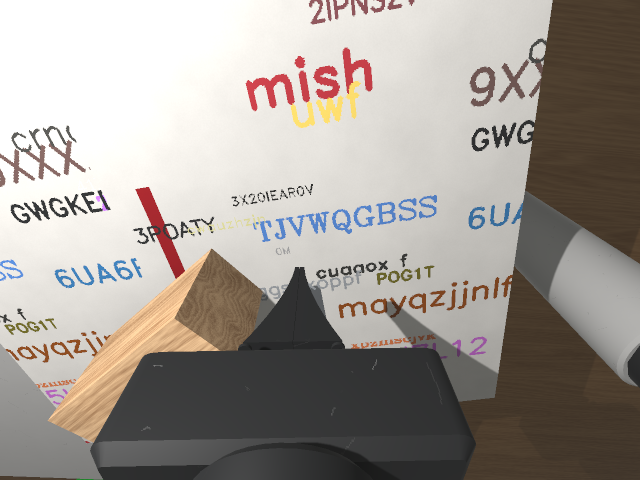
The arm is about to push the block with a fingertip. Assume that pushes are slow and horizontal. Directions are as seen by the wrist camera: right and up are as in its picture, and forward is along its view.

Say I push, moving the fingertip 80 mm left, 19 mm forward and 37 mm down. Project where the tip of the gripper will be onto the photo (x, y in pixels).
(172, 330)

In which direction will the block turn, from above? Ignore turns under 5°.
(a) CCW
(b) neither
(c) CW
a
